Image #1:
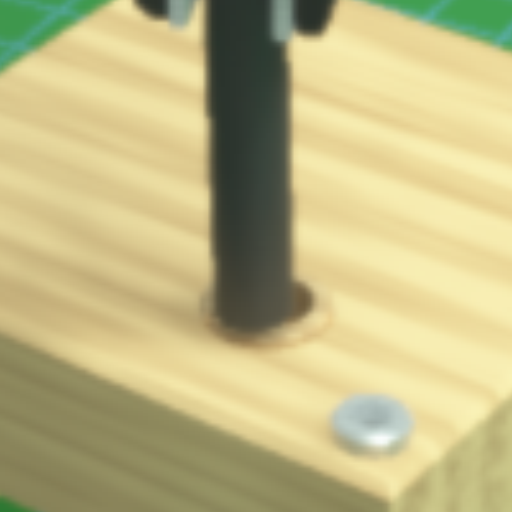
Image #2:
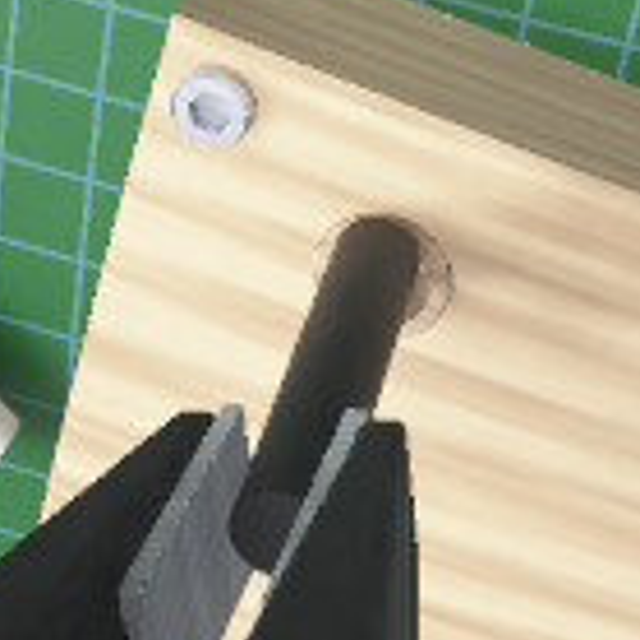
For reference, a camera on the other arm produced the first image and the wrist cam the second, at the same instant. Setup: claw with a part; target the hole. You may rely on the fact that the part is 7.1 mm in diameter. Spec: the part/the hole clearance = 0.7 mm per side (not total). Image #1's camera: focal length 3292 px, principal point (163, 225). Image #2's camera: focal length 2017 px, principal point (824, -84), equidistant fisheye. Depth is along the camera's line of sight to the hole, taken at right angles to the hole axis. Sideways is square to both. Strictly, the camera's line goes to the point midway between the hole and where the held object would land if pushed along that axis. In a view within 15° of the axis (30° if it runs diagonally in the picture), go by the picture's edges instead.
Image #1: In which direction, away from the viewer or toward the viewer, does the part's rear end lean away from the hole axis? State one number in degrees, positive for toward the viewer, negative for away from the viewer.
1
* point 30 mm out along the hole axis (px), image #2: (299, 506)
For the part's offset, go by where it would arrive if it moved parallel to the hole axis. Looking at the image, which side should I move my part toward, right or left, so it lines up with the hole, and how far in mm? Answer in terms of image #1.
Right, 1.1 mm
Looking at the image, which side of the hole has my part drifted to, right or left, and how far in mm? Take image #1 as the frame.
Left, 1.1 mm
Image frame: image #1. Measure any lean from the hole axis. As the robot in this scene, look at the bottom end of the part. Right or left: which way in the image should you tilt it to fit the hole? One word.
left
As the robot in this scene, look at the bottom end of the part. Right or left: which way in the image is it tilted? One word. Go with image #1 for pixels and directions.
right
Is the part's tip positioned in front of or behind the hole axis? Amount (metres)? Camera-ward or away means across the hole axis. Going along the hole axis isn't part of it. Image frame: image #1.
in front, 0.0032 m
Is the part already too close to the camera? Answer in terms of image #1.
Yes
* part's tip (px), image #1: (254, 306)
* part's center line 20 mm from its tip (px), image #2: (330, 390)
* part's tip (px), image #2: (377, 256)
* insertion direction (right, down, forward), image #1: [0.01, 0.84, 0.54]
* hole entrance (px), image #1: (267, 299)
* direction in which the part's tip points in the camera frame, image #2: [-0.03, -0.33, 0.94]
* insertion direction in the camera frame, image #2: [0.00, -0.36, 0.93]
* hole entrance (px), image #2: (380, 282)
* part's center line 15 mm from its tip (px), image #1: (250, 159)
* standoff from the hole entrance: 0.0014 m
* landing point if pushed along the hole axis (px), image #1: (254, 320)
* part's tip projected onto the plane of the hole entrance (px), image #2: (380, 247)
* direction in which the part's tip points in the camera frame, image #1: [0.04, 0.83, 0.56]
